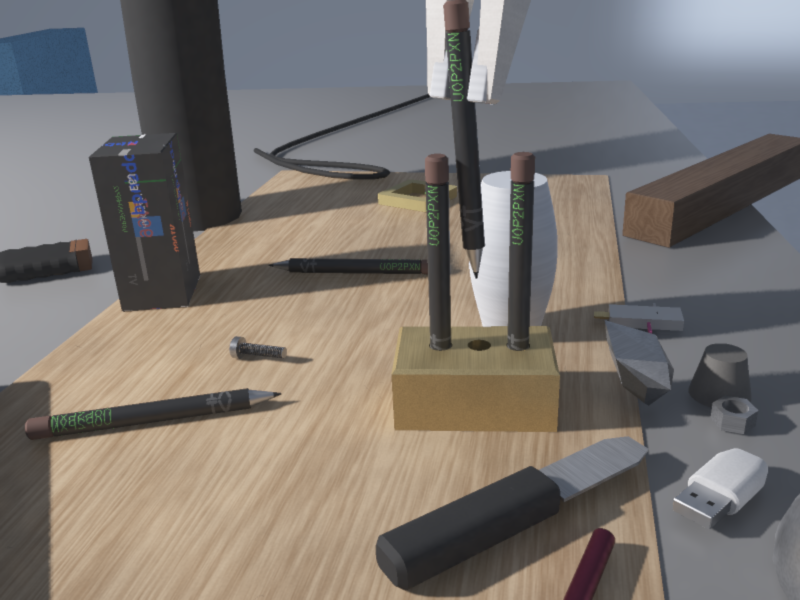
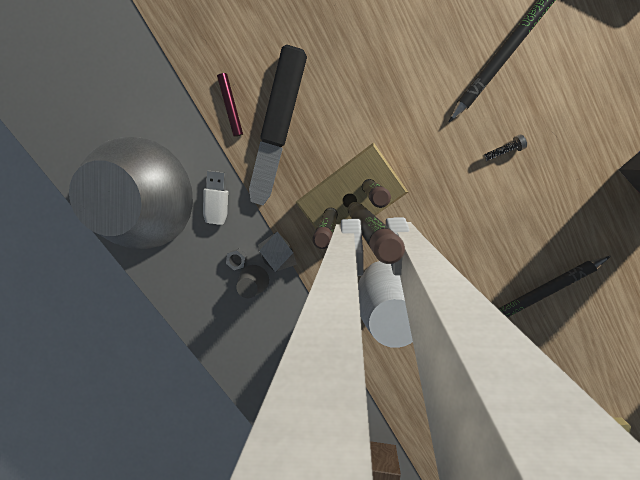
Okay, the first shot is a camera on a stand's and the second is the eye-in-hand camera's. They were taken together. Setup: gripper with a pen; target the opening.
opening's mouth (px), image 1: (479, 345)
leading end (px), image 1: (476, 278)
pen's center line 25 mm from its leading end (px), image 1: (471, 210)
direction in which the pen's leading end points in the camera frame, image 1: [0.11, 0.92, 0.37]
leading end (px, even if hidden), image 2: (353, 206)
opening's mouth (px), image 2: (349, 200)
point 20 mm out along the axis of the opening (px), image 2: (349, 204)
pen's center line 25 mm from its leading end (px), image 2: (358, 213)
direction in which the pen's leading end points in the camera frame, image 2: [0.00, -0.21, 0.98]
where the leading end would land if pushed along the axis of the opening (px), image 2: (352, 201)
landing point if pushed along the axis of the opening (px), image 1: (476, 343)
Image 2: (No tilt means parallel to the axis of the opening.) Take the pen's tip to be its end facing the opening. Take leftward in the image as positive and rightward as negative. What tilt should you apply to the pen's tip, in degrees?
-5°
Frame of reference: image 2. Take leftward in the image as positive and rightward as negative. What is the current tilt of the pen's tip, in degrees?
5°
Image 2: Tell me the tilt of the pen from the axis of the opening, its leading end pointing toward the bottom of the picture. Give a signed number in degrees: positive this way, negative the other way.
0
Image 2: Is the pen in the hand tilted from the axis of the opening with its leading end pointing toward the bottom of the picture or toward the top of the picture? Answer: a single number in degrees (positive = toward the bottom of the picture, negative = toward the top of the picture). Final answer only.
0
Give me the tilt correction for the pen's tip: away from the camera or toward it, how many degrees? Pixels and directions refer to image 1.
Away from the camera, 3°
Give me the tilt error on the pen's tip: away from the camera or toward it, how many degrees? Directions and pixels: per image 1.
Toward the camera, 3°
